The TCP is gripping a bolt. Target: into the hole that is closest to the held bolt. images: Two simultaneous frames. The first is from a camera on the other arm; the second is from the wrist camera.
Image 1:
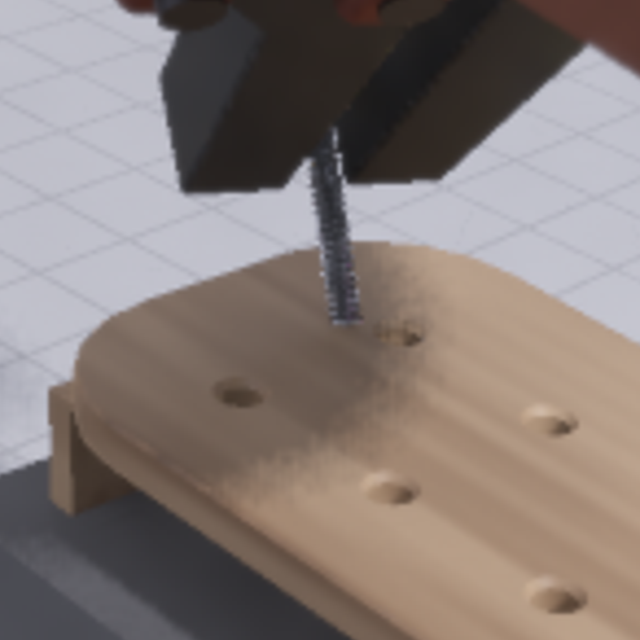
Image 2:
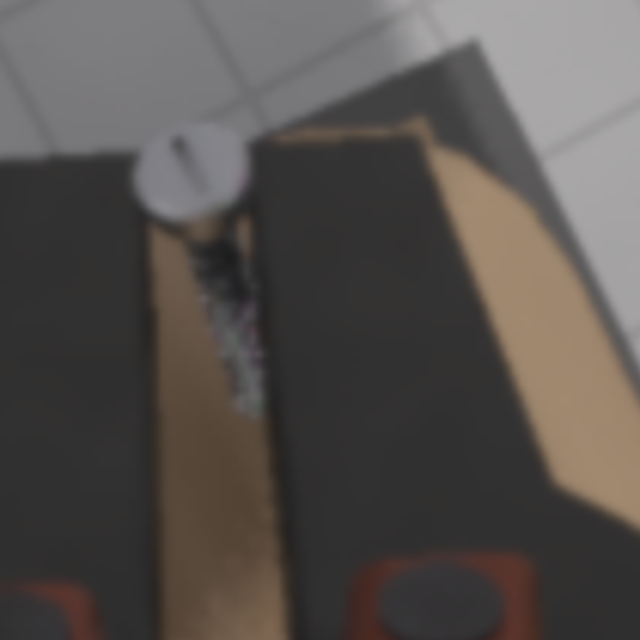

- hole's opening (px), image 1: [400, 332]
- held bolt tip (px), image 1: [346, 323]
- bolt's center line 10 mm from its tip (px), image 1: [329, 204]
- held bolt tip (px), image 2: [259, 395]
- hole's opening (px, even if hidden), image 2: [336, 416]
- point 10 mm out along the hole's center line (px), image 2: [338, 389]
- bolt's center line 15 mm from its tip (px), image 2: [219, 262]
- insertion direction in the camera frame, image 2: [0.02, 0.18, 0.98]
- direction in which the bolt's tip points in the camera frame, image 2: [0.14, 0.49, 0.86]
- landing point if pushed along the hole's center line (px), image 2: [259, 396]
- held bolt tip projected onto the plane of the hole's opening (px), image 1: [346, 329]
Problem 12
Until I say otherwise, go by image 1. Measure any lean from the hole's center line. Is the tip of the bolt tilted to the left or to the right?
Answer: The tip is tilted to the right.
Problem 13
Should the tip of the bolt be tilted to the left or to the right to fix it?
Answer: The tip should be tilted to the left.
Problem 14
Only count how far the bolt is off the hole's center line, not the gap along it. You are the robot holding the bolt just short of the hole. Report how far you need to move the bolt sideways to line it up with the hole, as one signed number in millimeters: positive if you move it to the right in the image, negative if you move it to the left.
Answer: +4.7 mm
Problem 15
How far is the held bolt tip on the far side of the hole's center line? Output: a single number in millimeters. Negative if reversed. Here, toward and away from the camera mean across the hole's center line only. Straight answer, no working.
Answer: -0.5
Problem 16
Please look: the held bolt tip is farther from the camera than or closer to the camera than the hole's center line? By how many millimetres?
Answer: 0.5 mm closer
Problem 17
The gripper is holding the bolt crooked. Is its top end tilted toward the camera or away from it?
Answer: away
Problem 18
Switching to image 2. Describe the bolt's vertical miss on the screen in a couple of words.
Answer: Too far up
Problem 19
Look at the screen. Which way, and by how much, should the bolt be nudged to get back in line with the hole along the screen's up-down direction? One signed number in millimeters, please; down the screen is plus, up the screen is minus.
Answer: +1.2 mm
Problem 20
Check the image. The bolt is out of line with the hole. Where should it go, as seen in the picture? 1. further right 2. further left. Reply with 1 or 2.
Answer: 1
